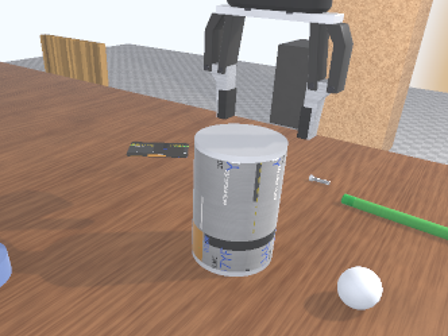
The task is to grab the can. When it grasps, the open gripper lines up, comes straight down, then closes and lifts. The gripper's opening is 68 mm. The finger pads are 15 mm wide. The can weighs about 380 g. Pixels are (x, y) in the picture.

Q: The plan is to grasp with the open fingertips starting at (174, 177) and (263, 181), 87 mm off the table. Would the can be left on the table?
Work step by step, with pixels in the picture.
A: Way in: a finger hits the can at (275, 149).
Answer: Yes
